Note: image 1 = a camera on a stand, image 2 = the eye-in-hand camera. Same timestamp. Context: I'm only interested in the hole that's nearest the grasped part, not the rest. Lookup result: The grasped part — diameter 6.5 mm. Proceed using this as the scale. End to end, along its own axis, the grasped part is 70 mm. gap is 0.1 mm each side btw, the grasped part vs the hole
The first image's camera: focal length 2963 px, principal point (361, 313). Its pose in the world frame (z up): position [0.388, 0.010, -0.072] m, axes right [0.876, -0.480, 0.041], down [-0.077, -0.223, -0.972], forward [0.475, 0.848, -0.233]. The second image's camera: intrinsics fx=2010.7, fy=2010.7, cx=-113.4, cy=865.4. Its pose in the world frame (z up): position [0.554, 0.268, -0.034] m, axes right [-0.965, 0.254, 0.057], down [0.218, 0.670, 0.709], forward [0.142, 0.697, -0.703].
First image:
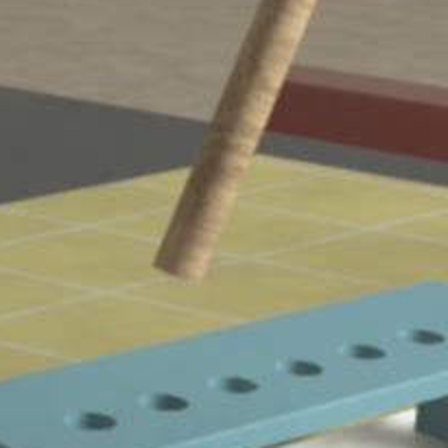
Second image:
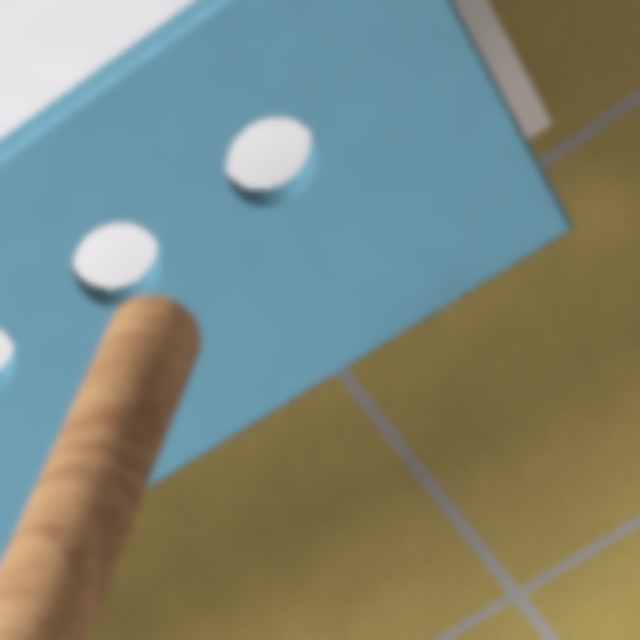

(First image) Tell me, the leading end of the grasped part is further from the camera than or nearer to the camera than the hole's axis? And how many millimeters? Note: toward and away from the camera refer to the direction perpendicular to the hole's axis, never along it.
3 mm nearer
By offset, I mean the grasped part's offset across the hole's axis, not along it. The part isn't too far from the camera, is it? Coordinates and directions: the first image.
No, it isn't.
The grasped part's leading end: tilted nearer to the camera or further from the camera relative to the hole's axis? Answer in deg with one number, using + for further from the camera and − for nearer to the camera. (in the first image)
-10
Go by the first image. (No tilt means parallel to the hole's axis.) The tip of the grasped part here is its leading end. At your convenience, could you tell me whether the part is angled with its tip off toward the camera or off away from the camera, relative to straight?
Toward
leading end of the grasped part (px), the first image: (175, 274)
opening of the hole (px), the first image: (163, 402)
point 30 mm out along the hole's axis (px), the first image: (186, 182)
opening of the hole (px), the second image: (117, 266)
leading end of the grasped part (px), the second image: (155, 337)
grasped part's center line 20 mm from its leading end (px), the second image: (83, 507)
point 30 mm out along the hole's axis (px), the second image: (157, 461)
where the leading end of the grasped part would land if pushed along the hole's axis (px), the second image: (131, 226)
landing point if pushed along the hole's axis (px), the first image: (162, 410)
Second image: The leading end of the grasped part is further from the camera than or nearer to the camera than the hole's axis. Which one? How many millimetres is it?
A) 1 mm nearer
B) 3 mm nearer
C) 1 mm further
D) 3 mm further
B
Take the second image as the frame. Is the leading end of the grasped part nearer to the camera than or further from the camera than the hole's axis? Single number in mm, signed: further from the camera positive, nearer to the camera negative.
-3
